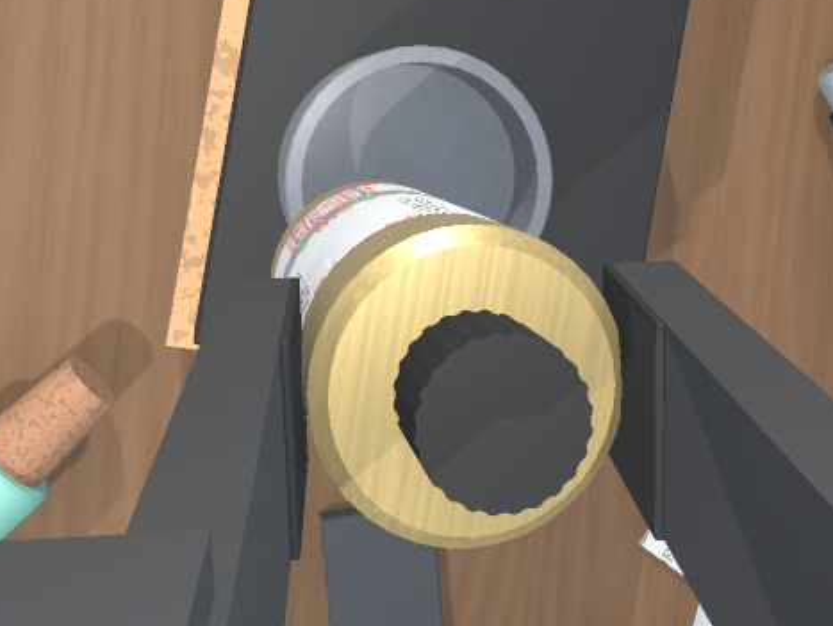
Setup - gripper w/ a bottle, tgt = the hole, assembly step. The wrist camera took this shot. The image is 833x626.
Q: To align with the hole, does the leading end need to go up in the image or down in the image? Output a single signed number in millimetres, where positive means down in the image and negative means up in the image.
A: -16.5

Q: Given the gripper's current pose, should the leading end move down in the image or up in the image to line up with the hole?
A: Up

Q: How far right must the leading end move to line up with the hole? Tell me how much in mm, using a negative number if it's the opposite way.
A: +11.0

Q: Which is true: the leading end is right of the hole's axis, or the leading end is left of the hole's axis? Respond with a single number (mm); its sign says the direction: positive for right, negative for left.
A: -11.0
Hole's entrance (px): [421, 182]
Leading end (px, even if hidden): [370, 280]
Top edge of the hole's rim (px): [422, 62]
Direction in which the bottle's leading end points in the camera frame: [-0.17, -0.04, 0.98]
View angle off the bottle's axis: 12.4 degrees

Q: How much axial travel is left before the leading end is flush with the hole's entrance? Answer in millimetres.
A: Unclear from nearly end-on: about 4 to 25 mm. A side view would settle it.
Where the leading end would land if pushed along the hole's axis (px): [363, 271]
